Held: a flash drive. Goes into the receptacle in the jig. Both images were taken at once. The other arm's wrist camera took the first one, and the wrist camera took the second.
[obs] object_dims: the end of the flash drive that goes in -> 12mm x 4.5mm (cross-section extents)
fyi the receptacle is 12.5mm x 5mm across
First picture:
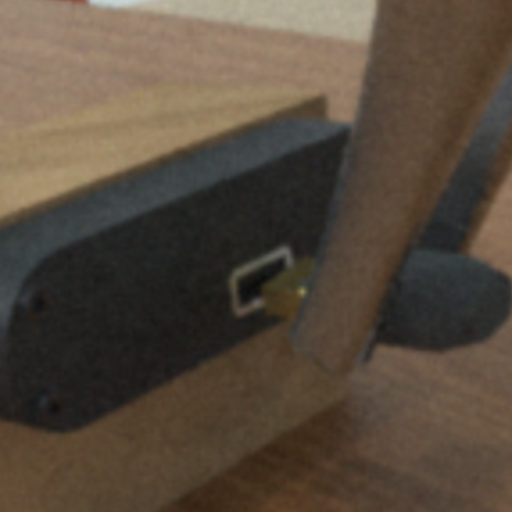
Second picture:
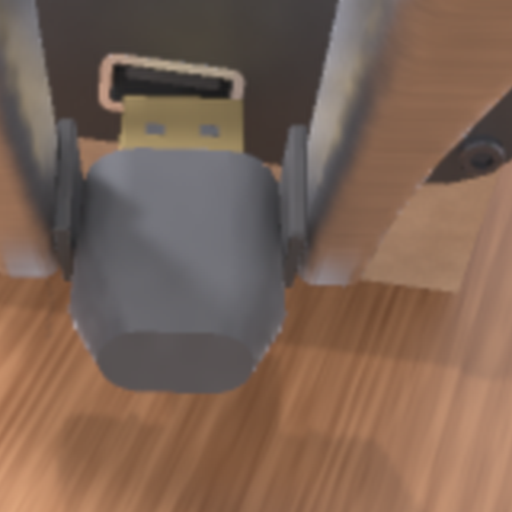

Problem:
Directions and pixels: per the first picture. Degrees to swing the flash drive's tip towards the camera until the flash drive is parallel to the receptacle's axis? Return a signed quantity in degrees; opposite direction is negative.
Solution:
-2
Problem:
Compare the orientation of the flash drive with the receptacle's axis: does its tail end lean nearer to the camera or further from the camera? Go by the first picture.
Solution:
further
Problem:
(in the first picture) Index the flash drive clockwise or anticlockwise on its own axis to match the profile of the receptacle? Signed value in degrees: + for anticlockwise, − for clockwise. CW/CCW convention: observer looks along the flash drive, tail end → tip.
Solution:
-5
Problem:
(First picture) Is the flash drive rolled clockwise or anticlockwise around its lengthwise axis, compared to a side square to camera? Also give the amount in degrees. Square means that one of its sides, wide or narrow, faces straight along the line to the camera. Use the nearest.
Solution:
anticlockwise, 27°
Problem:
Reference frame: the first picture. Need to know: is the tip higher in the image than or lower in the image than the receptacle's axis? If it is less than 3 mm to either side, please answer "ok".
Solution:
ok
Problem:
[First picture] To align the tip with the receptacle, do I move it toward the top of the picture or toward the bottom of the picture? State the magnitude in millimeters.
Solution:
0.0 mm
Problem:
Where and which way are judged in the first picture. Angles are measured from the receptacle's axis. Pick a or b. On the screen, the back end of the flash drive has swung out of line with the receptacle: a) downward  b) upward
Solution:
b
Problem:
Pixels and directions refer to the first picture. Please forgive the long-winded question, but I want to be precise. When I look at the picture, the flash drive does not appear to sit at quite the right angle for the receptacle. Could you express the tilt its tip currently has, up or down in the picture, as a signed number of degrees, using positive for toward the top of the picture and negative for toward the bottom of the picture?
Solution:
-3°
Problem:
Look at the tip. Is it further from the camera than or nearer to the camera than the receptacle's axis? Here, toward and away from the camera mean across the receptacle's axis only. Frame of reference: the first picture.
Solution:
further
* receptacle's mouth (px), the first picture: [262, 281]
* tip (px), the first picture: [284, 285]
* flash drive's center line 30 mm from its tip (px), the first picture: [461, 304]
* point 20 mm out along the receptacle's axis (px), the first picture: [373, 299]
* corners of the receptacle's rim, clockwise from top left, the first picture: [235, 277], [286, 253], [288, 284], [238, 310]
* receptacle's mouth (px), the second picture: [170, 90]
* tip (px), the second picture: [183, 114]
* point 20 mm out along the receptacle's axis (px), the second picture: [153, 218]
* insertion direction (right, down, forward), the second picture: [0.07, -0.68, 0.73]
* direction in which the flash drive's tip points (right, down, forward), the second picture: [0.01, -0.66, 0.75]
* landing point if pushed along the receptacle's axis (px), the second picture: [185, 97]
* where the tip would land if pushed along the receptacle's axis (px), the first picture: [269, 282]
